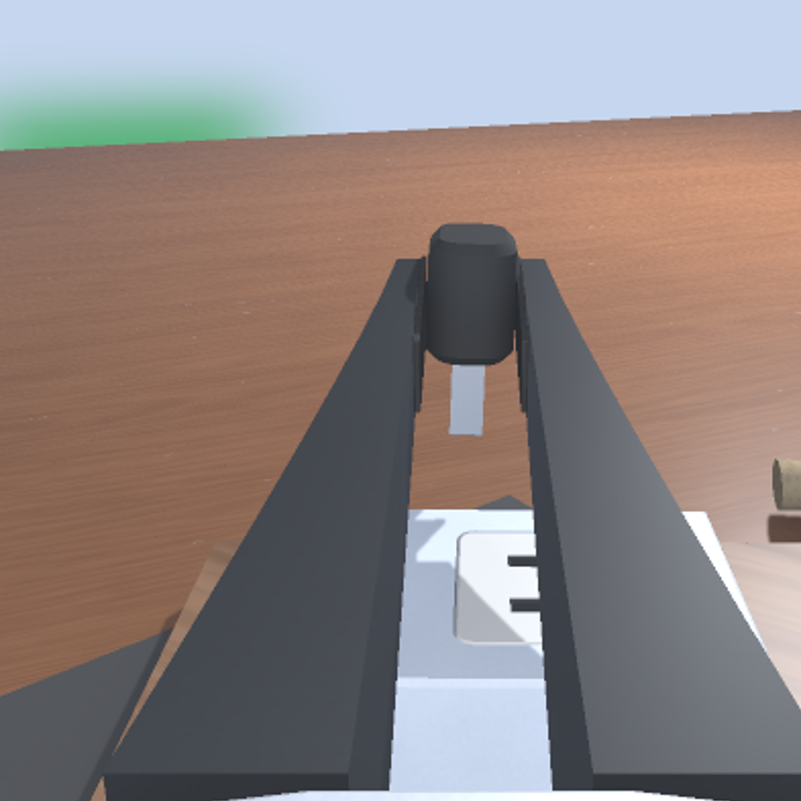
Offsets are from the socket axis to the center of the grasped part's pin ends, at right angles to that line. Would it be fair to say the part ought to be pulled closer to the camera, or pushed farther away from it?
pulled
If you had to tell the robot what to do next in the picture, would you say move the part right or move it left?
I'd say move it right.
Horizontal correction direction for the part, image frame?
right
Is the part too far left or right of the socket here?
left
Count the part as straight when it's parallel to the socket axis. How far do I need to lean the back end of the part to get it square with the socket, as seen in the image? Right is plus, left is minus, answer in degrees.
-2°
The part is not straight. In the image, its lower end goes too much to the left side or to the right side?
left
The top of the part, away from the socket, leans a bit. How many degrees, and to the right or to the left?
2° to the right
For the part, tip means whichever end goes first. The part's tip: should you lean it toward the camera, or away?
away
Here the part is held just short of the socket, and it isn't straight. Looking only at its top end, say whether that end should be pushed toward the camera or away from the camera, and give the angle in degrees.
Toward the camera, 2°
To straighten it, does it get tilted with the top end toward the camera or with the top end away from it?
Top toward
